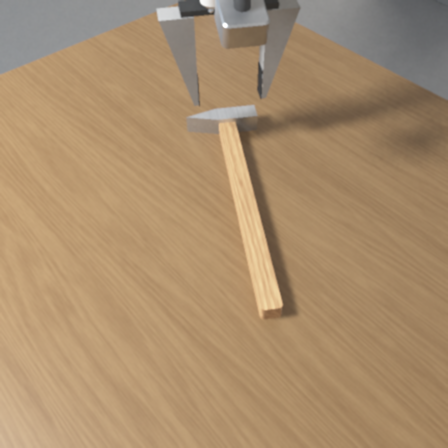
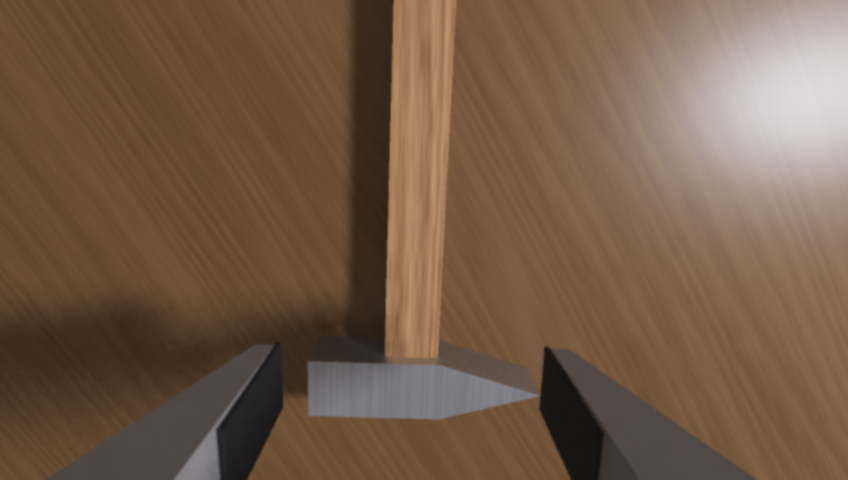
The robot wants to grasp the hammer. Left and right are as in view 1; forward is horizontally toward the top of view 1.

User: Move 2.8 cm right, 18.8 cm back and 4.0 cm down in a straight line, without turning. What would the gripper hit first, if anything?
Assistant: Nothing
